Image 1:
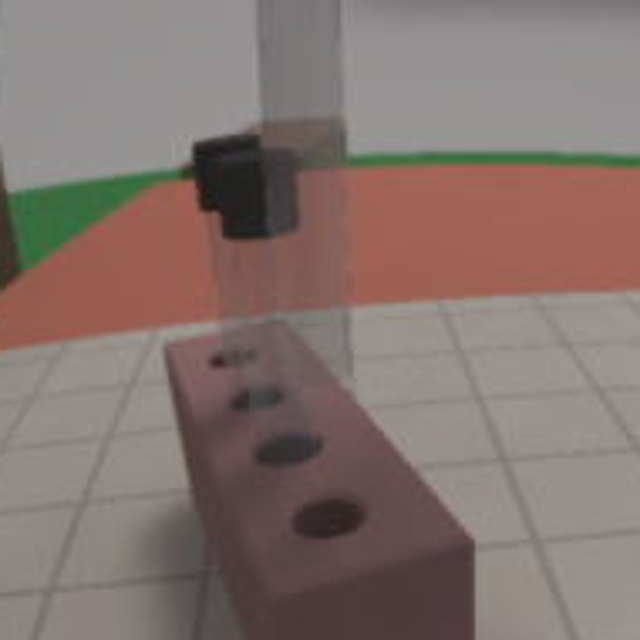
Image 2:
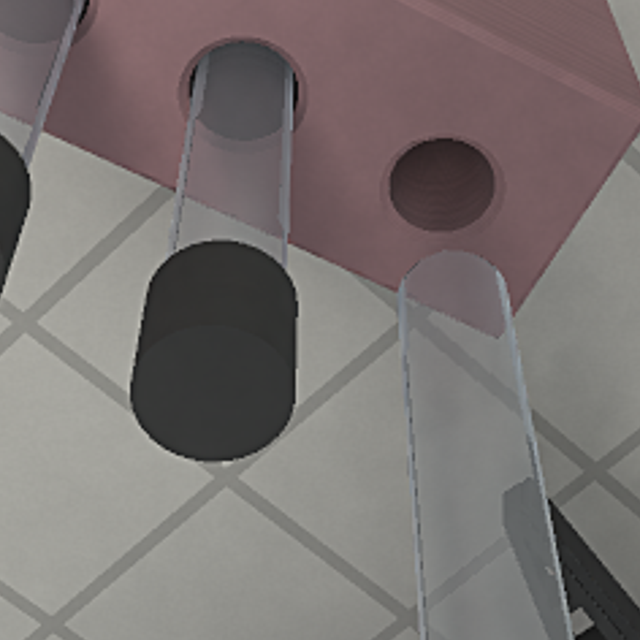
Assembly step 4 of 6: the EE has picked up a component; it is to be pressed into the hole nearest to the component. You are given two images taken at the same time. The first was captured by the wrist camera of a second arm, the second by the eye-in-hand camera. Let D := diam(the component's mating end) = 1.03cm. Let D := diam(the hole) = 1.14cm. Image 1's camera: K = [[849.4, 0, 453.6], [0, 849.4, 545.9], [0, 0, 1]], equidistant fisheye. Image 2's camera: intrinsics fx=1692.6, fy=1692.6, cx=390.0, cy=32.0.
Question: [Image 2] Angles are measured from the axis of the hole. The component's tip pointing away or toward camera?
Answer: away
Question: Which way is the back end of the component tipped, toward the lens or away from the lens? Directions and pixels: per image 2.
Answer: Toward the lens
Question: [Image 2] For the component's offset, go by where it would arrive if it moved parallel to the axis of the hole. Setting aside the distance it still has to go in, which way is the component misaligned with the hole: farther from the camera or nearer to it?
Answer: Nearer
